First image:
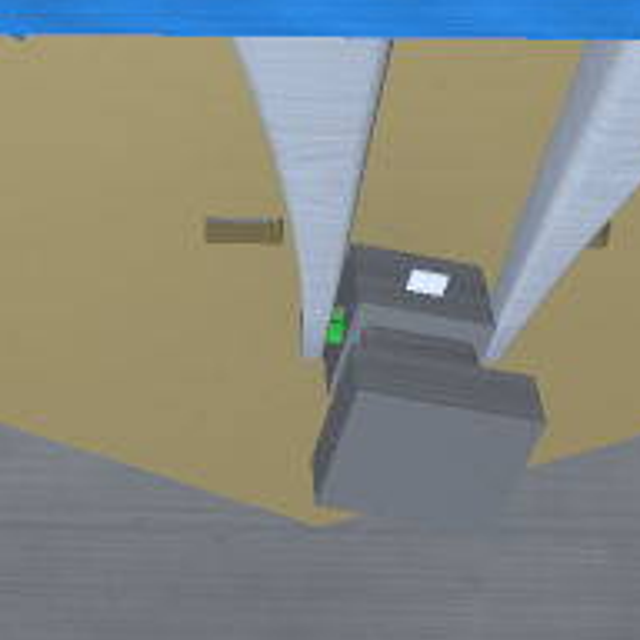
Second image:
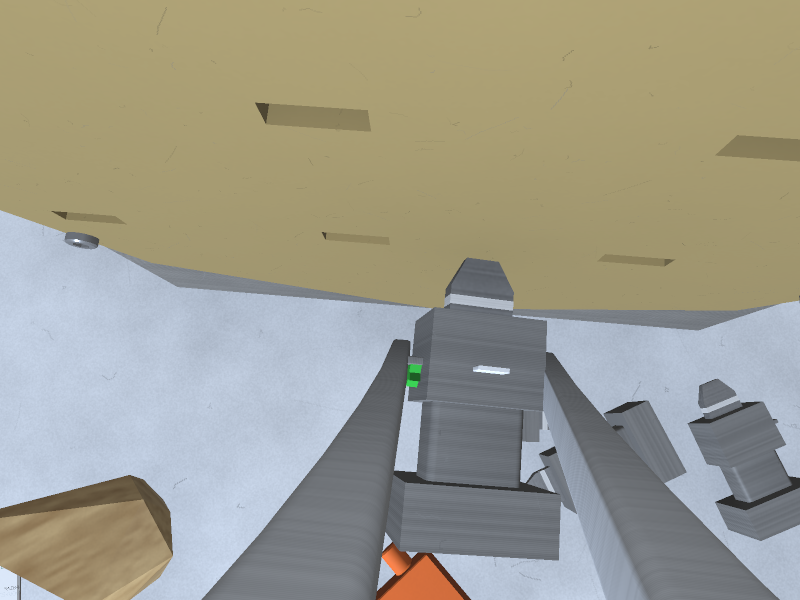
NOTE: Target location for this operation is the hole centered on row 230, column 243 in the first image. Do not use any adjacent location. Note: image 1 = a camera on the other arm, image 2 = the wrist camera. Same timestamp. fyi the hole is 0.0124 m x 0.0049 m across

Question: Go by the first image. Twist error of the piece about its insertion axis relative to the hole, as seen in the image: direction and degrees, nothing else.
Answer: clockwise 12°
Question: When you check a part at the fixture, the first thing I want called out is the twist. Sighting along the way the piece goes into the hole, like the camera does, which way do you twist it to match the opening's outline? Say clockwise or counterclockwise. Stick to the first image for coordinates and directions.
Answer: counterclockwise
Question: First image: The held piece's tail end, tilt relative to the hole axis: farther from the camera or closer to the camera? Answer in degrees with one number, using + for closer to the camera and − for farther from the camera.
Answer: 0
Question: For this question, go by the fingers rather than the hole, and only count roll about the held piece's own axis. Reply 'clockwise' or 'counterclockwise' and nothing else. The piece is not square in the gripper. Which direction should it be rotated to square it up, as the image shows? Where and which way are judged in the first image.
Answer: counterclockwise
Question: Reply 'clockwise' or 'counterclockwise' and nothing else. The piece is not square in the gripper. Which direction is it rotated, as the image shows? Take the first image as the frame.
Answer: clockwise
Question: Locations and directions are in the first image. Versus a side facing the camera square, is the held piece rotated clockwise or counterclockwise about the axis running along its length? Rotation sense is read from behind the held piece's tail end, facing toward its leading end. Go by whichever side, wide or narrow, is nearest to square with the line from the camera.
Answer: Clockwise
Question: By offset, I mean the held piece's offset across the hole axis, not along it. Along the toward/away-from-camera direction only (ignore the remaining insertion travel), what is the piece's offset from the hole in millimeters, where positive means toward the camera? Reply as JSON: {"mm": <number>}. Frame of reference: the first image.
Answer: {"mm": -7.5}
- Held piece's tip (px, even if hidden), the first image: x=393, y=257
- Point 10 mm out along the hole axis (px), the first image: x=245, y=266
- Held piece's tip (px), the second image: x=481, y=261
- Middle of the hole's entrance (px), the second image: x=356, y=238
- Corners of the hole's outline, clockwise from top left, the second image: x=321, y=232, x=388, y=237, x=390, y=245, x=325, y=239
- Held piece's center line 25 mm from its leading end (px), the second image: x=472, y=392
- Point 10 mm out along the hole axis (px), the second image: x=350, y=290
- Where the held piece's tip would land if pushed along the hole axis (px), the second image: x=481, y=254
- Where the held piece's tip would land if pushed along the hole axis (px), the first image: x=392, y=252
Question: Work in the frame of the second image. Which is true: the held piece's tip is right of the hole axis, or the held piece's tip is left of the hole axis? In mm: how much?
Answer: 23.9 mm right
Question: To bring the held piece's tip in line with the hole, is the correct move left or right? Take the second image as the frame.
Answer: Left
